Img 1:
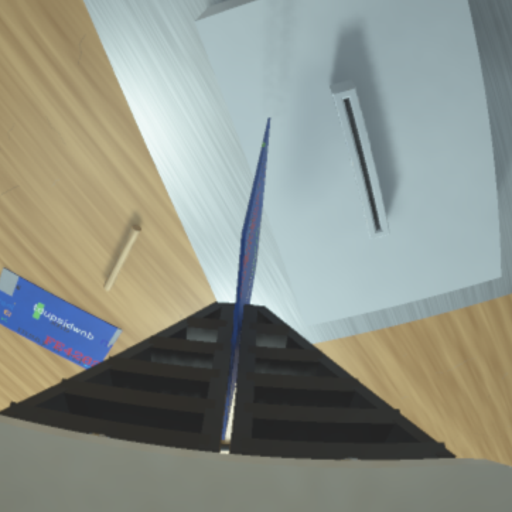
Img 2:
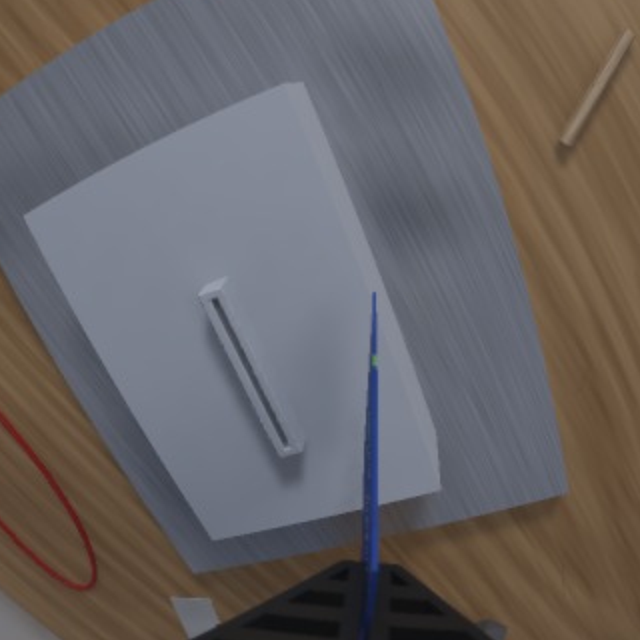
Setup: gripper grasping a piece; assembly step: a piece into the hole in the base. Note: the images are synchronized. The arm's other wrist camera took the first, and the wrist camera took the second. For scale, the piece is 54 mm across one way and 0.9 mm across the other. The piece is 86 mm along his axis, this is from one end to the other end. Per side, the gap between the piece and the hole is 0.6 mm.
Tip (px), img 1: x=262, y=193
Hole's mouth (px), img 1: x=364, y=169
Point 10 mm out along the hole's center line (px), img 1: x=369, y=181
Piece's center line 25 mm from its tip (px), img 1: x=257, y=223
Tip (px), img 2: x=369, y=377
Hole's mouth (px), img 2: x=252, y=378
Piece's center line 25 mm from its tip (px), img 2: x=369, y=435
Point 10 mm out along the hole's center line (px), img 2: x=244, y=394
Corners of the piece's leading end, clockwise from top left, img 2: x=372, y=296, x=375, y=296, x=367, y=445, x=364, y=445
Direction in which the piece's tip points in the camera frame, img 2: [0.07, -0.63, 0.77]
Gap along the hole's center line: 9.5 mm
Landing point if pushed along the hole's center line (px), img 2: x=371, y=362
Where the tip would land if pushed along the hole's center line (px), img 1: x=263, y=180
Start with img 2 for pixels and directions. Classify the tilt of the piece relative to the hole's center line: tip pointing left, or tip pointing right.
Left
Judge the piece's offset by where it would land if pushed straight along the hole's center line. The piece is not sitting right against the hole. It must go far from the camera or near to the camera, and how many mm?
Far from the camera, by 16.3 mm.
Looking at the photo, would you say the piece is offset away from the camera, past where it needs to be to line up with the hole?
No
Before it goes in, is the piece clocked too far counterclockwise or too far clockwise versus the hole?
clockwise
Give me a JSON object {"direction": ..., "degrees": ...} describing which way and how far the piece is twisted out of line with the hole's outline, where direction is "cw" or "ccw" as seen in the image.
{"direction": "cw", "degrees": 22.2}
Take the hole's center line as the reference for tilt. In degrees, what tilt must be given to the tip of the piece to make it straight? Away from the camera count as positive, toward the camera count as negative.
+5.9°
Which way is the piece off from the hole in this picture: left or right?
right
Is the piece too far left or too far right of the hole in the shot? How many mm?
Right, 33.3 mm
